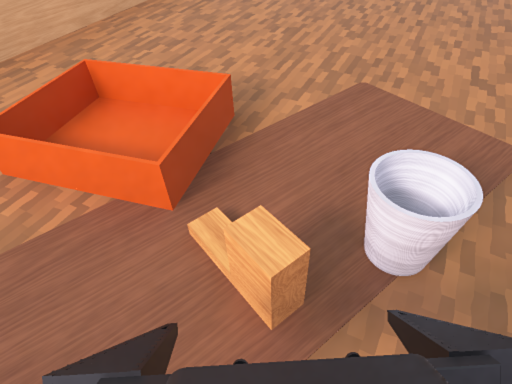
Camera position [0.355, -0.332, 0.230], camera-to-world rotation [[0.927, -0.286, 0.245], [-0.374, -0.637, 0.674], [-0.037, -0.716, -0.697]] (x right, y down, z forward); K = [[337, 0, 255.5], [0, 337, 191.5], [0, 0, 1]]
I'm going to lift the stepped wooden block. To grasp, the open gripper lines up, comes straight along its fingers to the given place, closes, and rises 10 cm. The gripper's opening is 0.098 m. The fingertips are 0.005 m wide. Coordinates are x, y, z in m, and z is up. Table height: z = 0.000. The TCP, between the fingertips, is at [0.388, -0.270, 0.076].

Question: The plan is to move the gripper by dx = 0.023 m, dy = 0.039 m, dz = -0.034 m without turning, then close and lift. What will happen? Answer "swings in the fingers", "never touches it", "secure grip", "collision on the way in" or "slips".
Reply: slips
